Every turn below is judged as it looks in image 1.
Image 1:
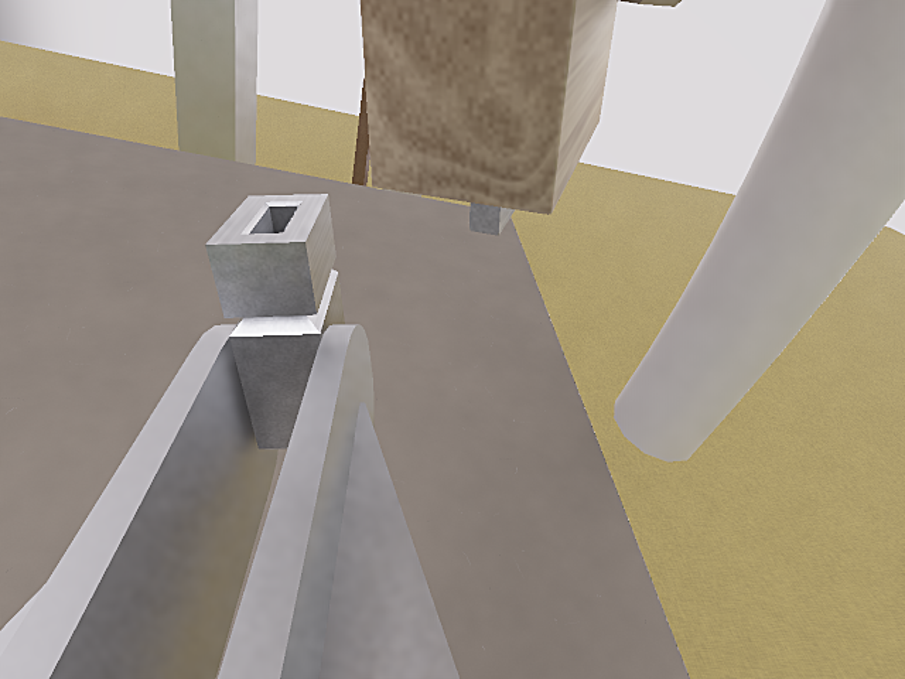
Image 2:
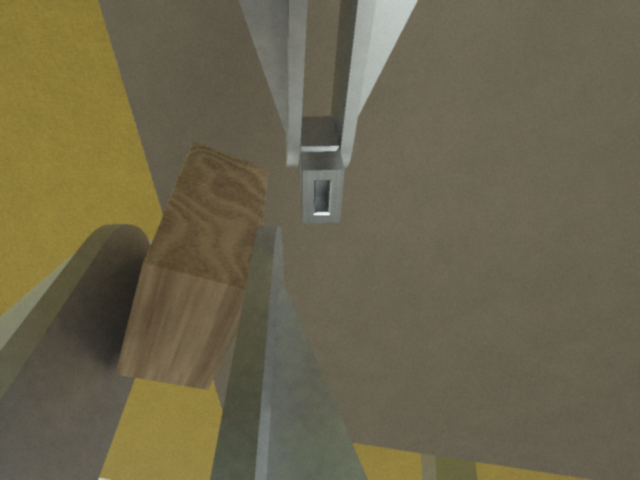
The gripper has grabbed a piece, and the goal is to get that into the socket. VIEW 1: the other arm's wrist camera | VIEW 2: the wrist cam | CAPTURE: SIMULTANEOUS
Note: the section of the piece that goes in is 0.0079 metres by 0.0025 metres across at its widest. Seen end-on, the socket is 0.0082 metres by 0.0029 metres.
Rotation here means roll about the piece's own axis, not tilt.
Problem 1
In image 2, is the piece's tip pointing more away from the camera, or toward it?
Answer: away

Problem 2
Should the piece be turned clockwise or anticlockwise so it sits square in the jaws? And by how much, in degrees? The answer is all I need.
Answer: anticlockwise, 24°

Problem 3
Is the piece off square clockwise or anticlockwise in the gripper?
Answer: clockwise
